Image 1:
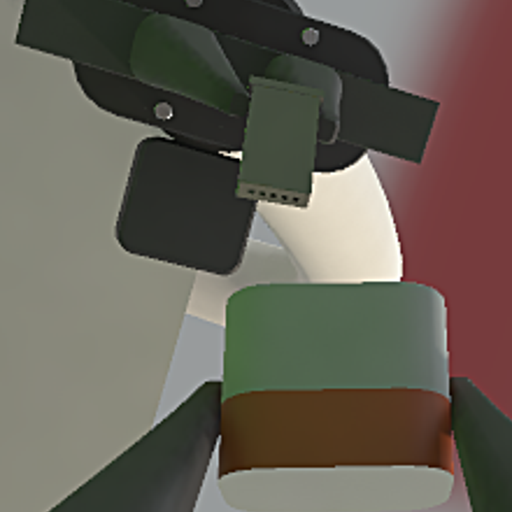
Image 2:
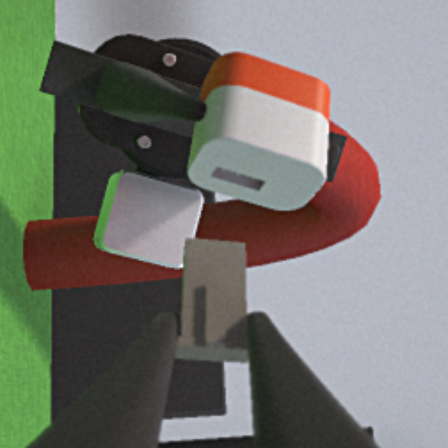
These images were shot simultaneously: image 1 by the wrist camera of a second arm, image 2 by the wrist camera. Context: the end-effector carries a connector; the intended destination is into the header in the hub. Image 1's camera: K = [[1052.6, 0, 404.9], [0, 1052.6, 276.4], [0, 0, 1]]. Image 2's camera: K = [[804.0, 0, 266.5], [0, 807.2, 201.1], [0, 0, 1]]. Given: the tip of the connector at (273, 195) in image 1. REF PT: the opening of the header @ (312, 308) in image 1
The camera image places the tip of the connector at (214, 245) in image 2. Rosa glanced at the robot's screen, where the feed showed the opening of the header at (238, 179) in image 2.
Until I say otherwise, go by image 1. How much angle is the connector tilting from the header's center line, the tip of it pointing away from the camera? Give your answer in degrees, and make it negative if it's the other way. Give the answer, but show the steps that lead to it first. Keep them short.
Tip at (273, 195)
20 mm back along its center line: (282, 117)
If it were straight, that would be at (276, 104)
The difference has a component of 11.7 px further from the camera
At about 3.11 px/mm, that's 11.7 / 3.11 = 3.8 mm
Its rear end leans asin(3.8 / 20) = 11° that way, so its tip points nearer to the camera
So: -11
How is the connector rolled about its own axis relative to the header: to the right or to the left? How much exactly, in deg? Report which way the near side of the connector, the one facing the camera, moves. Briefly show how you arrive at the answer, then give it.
Across its tip, its midline runs from (237, 189) to (309, 201)
Matched to the header, that would run from (237, 194) to (309, 196)
So it's rolled about 12° to the right
So: 12° right
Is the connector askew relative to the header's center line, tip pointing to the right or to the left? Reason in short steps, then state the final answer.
Tip at (273, 195)
20 mm back along its center line: (282, 117)
If it were straight, that would be at (276, 104)
The difference has a component of 6.6 px to the right
At about 5.32 px/mm, that's 6.6 / 5.32 = 1.2 mm
Its rear end leans asin(1.2 / 20) = 3° that way, so its tip points to the left
So: Left
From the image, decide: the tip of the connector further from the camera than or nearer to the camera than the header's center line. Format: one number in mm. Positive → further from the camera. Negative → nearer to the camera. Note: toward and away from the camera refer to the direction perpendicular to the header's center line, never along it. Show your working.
Tip at (273, 195), header at (312, 308)
Gap along the axis ≈ 29.5 mm
Pushed straight in, it lands at (269, 347)
Its miss has a component of 40.0 px further from the camera
Scale that way ≈ 2.53 px/mm
Offset = 40.0 / 2.53 = 15.8 mm
So: +15.8
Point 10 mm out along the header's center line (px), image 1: (312, 250)
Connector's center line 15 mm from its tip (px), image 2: (213, 302)
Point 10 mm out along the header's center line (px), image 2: (233, 212)
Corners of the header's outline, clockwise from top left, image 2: (216, 166), (266, 181), (258, 190), (210, 176)
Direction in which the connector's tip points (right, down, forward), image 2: [-0.03, -0.74, 0.67]
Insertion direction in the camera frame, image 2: [0.09, -0.84, 0.54]
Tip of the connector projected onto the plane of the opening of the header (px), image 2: (229, 137)
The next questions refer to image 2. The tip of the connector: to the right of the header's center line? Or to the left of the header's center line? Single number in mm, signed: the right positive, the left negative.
-3.4
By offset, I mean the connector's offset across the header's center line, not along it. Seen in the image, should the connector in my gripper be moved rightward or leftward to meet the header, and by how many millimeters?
Rightward, 3.4 mm
